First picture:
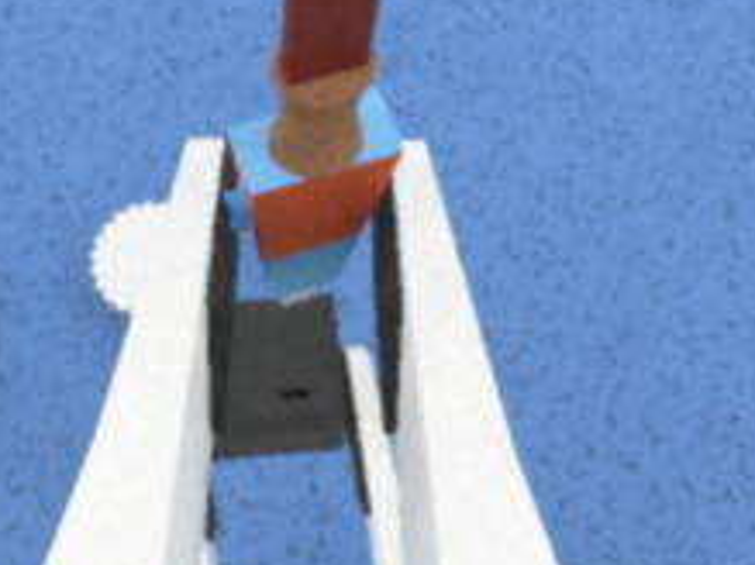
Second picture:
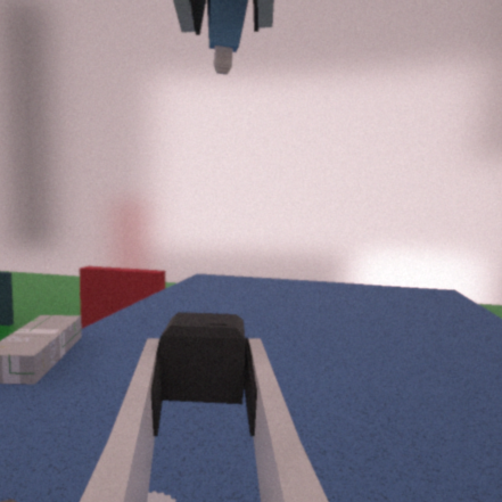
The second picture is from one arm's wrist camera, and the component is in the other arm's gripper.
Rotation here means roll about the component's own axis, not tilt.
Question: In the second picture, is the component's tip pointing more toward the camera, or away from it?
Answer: toward
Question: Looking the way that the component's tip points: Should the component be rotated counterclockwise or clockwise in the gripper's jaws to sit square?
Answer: clockwise
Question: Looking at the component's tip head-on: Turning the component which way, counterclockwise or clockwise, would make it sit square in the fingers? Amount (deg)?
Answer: 20° counterclockwise
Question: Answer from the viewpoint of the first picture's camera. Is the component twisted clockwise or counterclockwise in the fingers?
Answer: counterclockwise
